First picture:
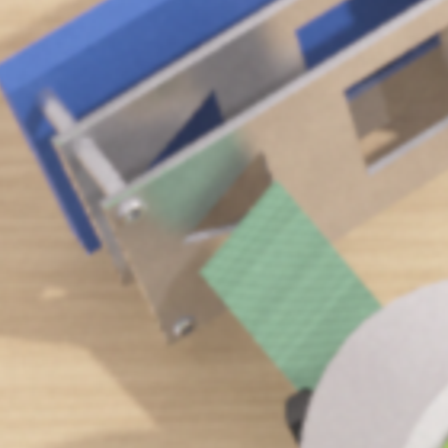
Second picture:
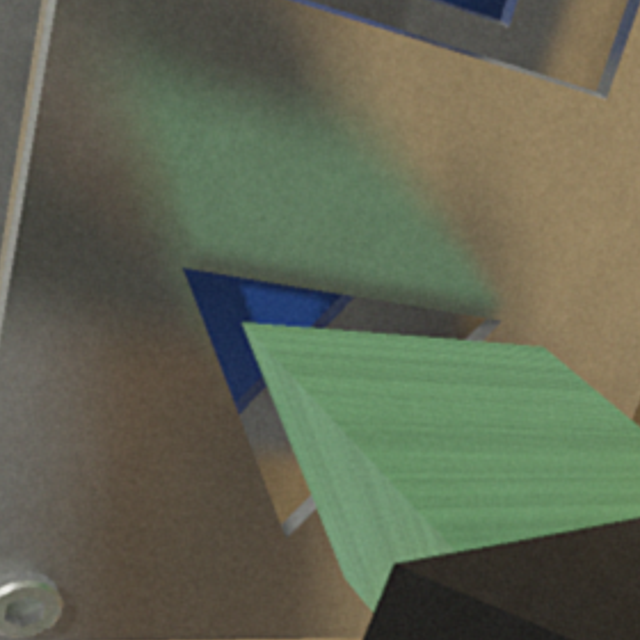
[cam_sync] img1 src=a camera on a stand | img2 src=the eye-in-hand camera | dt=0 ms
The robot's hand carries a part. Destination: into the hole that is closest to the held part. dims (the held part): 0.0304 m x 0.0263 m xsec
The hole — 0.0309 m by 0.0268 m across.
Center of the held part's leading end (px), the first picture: (259, 230)
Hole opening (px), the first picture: (244, 204)
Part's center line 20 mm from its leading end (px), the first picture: (307, 288)
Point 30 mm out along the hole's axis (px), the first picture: (311, 290)
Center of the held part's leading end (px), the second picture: (384, 421)
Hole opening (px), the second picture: (331, 381)
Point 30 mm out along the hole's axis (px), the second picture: (459, 558)
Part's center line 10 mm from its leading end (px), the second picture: (435, 473)
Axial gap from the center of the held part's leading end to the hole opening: 6.3 mm
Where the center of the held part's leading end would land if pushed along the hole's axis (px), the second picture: (360, 389)
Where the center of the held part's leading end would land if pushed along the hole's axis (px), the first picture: (245, 212)
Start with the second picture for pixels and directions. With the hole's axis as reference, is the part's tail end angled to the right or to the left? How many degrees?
4.9° right
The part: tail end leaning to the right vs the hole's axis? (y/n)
Yes
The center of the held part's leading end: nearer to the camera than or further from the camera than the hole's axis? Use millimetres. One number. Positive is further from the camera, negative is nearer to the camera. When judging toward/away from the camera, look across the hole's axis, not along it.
2.5
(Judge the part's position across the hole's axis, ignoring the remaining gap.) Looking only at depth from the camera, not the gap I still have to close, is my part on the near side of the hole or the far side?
It's on the far side.
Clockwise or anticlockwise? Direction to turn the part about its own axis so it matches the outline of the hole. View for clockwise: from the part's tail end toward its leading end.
Clockwise
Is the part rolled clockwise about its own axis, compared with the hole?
No
